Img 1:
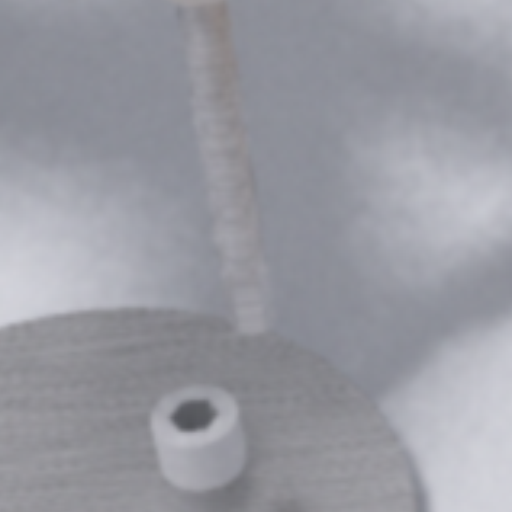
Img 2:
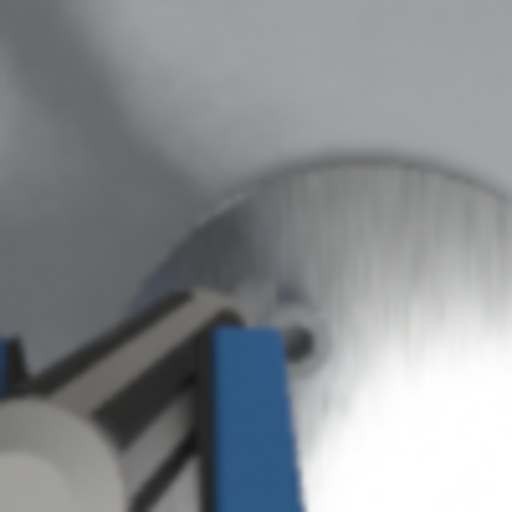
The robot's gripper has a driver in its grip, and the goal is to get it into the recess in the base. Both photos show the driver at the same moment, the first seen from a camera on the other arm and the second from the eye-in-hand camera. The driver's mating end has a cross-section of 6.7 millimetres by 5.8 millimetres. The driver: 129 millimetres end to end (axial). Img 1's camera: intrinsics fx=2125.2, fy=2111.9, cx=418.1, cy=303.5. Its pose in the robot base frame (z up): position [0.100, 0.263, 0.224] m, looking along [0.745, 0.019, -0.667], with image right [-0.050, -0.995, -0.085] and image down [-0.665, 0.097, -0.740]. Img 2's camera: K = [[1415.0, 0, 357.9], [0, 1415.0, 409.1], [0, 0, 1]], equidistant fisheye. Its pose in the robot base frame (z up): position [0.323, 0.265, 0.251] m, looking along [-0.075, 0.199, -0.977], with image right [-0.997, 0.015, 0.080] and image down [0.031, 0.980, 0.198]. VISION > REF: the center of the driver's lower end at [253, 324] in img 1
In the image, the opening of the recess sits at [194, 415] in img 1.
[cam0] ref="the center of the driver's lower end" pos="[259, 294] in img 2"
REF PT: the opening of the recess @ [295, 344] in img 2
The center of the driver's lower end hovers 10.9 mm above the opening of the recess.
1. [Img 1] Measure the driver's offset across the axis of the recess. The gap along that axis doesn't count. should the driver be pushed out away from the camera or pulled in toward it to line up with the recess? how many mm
pulled in toward the camera, 4.3 mm

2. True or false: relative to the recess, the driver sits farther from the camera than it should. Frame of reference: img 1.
True

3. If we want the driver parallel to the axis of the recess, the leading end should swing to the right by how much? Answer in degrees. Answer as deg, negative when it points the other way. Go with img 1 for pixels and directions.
1
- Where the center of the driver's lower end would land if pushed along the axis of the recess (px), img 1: [263, 380]

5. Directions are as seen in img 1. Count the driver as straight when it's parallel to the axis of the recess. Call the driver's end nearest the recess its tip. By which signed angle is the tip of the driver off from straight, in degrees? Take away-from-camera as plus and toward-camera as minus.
-8°

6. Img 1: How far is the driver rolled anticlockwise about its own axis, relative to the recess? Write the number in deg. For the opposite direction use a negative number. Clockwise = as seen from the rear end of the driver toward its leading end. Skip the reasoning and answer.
0

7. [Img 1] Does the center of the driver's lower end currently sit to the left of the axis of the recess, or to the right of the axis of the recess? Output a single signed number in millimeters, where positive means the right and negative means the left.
10.6

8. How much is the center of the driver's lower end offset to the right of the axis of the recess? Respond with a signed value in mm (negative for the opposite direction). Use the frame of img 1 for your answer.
10.6
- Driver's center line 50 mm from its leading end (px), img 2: [206, 341]
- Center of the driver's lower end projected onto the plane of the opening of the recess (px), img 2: [259, 287]
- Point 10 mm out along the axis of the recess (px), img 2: [297, 353]
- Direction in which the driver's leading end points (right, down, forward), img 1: [0.09, 0.83, 0.55]
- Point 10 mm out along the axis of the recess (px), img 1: [183, 364]
